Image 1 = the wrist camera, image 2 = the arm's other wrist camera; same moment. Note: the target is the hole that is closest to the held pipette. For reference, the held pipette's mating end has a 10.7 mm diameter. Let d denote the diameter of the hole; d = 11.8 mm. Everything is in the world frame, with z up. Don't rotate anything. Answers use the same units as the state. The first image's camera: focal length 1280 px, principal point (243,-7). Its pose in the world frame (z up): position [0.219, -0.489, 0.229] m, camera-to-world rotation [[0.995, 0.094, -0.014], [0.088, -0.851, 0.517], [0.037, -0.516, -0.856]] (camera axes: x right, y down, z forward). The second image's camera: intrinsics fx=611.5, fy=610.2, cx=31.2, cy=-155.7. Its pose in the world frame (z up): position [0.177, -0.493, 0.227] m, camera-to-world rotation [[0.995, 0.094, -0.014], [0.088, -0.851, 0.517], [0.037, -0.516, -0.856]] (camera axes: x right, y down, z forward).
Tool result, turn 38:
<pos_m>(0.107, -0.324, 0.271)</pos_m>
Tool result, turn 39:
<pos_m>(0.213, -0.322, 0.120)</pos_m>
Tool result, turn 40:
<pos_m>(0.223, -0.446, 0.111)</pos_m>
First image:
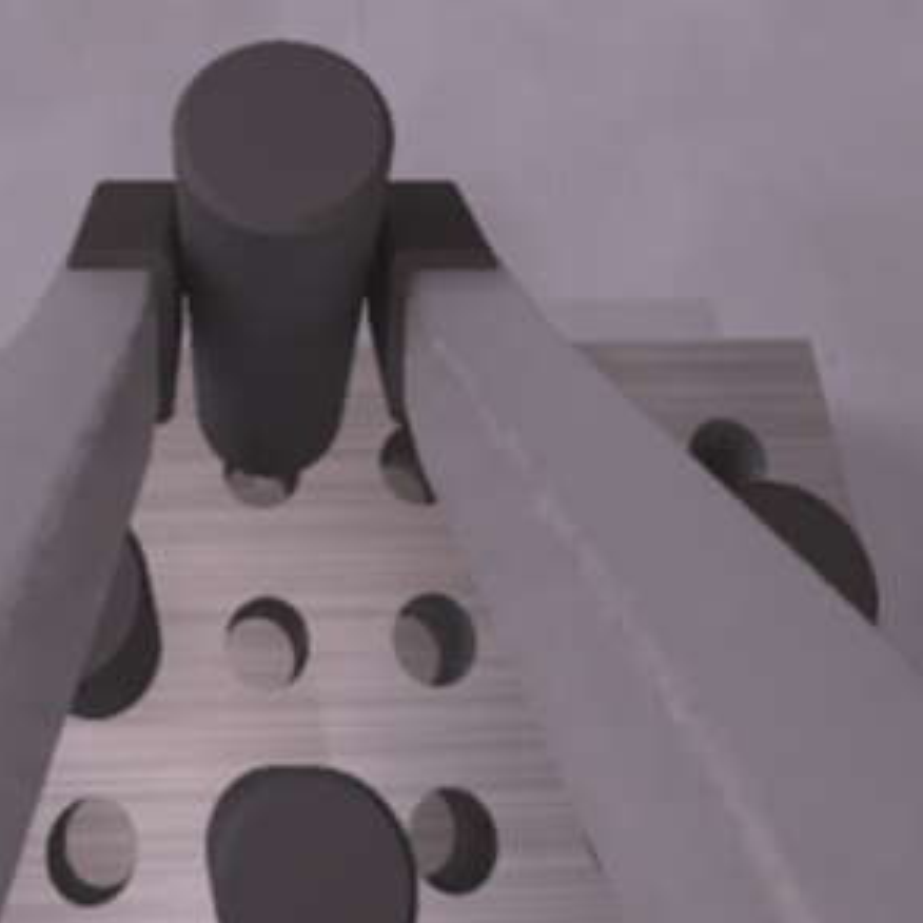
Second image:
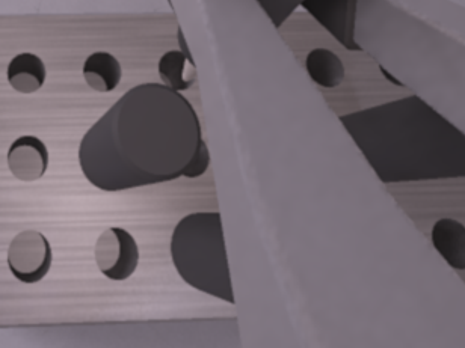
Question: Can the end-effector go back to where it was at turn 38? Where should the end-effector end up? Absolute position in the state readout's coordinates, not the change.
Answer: (0.107, -0.324, 0.271)
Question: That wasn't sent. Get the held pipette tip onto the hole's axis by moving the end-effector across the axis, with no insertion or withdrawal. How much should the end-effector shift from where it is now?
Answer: (0.000, 0.004, 0.000)
